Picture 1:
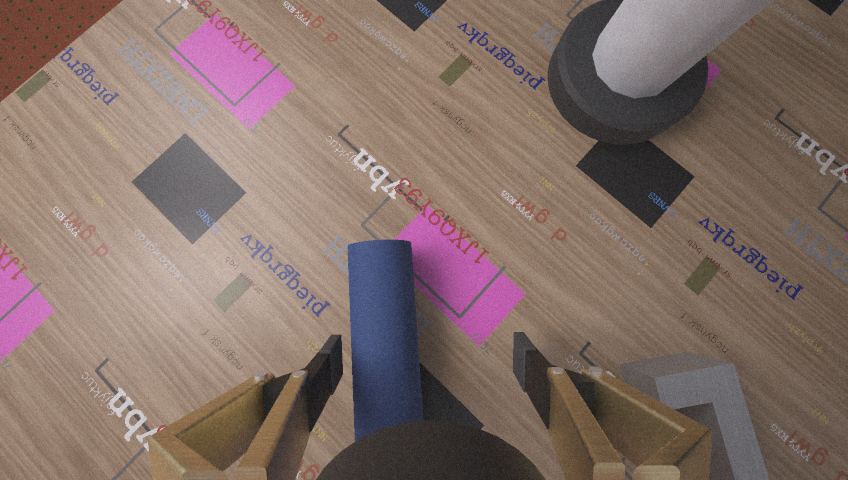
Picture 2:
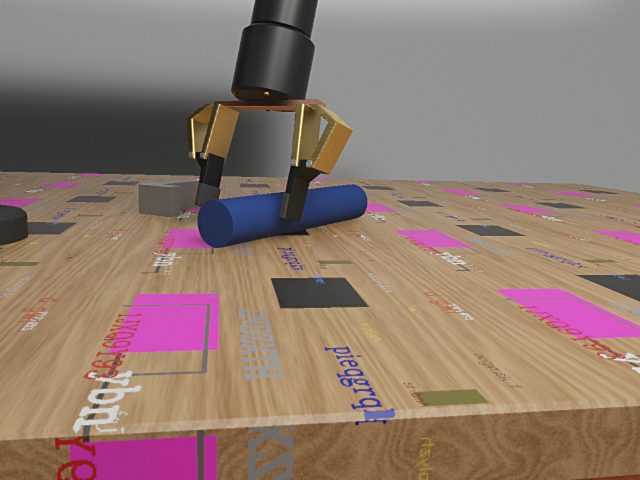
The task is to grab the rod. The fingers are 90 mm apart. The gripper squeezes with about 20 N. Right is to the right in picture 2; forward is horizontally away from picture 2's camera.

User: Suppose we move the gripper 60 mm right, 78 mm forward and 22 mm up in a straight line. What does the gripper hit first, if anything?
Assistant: Nothing
